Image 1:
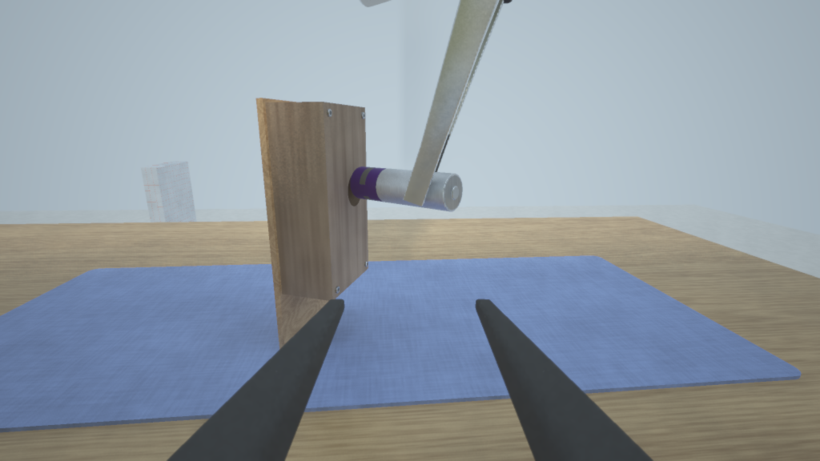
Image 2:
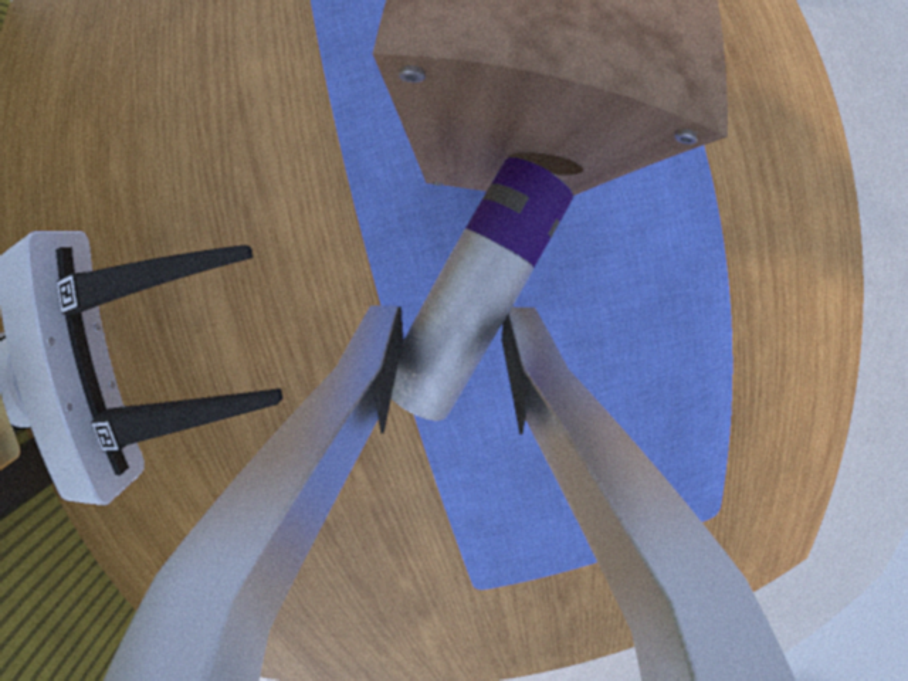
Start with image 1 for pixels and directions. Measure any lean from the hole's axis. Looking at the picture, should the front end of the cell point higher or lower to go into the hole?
lower

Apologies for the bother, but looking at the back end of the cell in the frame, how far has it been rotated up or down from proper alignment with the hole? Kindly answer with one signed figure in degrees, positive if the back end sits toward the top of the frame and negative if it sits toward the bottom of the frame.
-3°

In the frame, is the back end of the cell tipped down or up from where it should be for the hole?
down

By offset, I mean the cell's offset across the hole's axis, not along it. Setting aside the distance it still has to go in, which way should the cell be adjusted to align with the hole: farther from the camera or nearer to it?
Farther

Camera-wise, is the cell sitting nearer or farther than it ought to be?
nearer

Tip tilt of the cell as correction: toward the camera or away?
As correction, the tip should be tilted 21° toward the camera.

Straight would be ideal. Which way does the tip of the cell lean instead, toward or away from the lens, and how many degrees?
Away from the lens, 21°

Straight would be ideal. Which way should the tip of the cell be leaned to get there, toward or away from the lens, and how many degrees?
Toward the lens, 21°

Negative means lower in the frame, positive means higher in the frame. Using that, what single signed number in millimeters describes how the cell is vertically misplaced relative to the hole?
+5 mm
